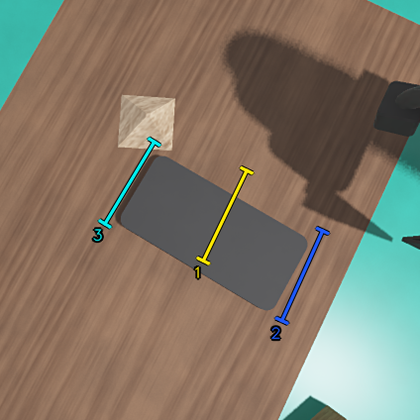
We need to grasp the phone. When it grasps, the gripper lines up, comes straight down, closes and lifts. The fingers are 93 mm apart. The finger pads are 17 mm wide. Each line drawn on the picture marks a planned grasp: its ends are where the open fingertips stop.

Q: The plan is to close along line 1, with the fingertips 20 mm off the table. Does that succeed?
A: No.
